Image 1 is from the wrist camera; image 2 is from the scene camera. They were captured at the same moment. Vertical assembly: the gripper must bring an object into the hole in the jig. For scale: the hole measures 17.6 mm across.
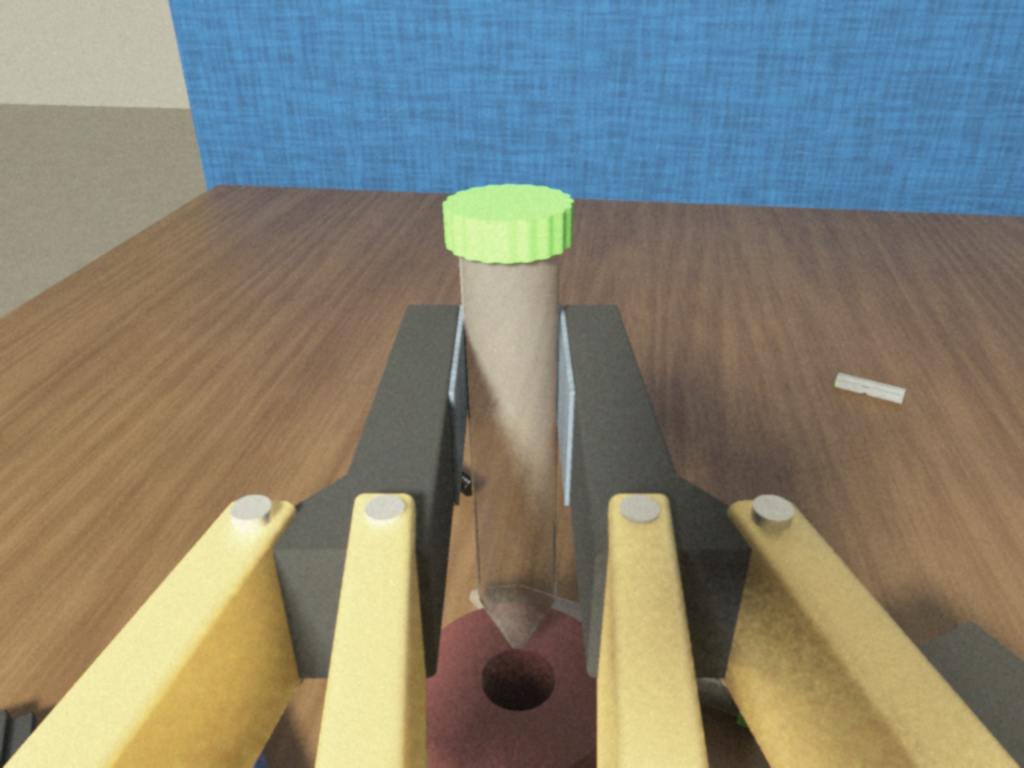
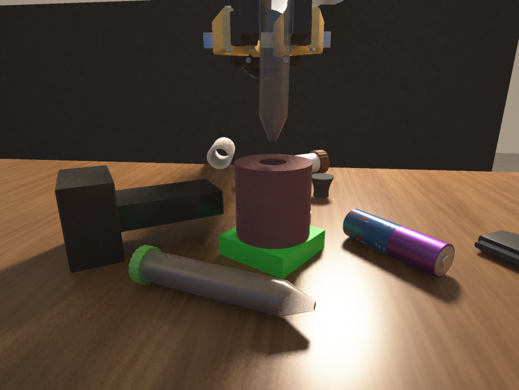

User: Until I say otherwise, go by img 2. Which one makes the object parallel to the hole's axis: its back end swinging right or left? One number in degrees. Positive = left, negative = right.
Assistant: 0.9

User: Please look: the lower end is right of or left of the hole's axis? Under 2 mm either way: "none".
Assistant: none

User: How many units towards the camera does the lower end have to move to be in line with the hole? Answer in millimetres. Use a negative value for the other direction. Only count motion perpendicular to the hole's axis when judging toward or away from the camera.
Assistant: 0.0

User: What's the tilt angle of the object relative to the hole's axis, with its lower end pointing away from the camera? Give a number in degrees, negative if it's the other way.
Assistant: 1.2
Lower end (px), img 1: (518, 641)
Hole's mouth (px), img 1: (518, 678)
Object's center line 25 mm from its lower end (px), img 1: (516, 556)
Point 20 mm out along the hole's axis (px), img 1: (517, 618)
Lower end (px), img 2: (272, 141)
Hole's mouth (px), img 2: (272, 161)
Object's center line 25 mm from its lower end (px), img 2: (273, 99)
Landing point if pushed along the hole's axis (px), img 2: (272, 161)
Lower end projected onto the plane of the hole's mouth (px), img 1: (518, 678)
